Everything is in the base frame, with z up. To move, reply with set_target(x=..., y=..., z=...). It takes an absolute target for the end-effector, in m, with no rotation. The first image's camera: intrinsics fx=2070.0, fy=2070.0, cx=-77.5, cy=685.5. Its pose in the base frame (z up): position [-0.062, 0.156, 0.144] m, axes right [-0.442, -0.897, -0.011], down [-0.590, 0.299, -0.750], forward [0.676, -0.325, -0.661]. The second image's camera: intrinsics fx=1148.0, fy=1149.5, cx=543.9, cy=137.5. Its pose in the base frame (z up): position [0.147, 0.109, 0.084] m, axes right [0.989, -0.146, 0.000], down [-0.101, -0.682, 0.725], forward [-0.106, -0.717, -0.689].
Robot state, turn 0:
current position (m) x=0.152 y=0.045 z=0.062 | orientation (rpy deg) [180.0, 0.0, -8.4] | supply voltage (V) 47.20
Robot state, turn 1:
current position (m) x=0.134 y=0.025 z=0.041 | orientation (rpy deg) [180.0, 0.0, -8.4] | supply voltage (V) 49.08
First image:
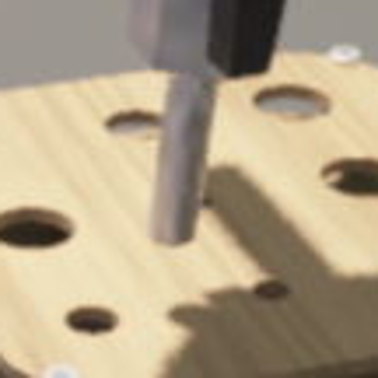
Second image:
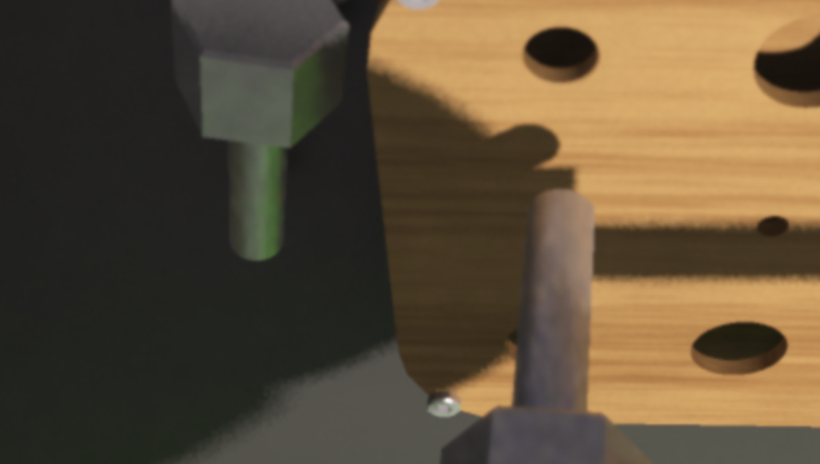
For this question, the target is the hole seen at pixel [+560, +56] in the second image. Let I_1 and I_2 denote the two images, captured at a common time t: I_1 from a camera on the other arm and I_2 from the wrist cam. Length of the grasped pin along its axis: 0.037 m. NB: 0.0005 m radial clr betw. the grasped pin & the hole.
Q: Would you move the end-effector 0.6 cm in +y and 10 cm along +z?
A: set_target(x=0.134, y=0.031, z=0.141)
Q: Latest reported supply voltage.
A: 49.08 V
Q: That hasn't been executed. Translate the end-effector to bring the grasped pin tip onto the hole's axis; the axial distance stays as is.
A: set_target(x=0.135, y=0.035, z=0.041)
